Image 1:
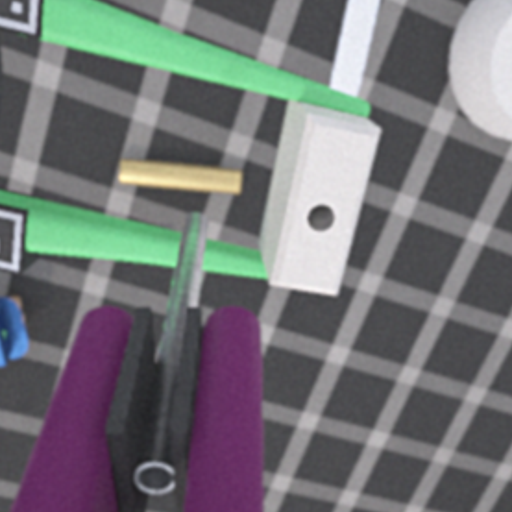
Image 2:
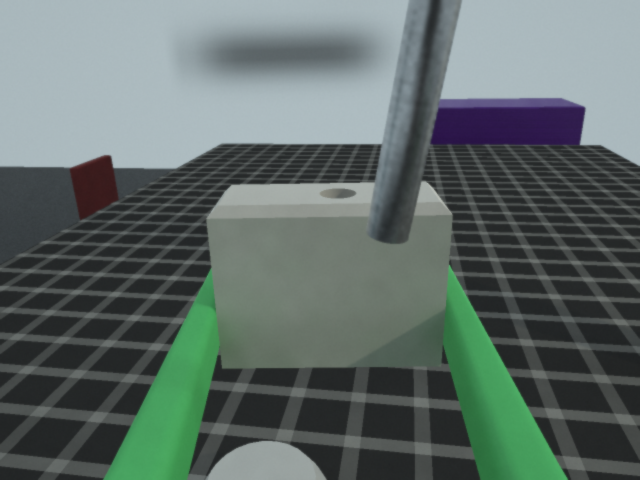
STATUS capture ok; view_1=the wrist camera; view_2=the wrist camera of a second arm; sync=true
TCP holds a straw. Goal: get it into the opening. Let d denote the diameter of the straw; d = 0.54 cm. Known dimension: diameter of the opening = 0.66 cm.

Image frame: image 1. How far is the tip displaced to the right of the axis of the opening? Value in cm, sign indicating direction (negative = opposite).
-2.71
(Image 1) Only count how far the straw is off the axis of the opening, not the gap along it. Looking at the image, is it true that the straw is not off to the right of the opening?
Yes
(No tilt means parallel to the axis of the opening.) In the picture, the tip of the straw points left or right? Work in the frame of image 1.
right
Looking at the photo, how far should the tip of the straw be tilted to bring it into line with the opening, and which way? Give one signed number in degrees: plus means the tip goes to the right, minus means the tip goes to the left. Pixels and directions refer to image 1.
-7°
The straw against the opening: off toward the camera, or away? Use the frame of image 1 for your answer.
toward the camera
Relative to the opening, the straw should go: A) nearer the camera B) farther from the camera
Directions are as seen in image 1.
B
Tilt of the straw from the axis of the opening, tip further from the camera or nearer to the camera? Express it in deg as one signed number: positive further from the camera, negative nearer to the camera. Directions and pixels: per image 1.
-6
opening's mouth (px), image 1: (321, 218)
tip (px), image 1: (196, 223)
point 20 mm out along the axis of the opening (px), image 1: (337, 246)
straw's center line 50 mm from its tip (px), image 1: (175, 353)
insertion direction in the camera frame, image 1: [-0.15, -0.43, 0.89]
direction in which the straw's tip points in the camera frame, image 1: [-0.05, -0.55, 0.83]
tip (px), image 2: (387, 234)
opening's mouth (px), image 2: (337, 193)
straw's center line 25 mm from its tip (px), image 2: (431, 17)
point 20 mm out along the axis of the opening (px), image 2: (336, 75)
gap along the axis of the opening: 0.25 cm
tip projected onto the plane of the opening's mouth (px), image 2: (386, 253)
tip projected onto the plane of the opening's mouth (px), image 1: (195, 220)
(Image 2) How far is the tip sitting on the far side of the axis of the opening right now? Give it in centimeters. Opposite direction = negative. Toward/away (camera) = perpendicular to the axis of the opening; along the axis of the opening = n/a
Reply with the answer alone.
-2.76
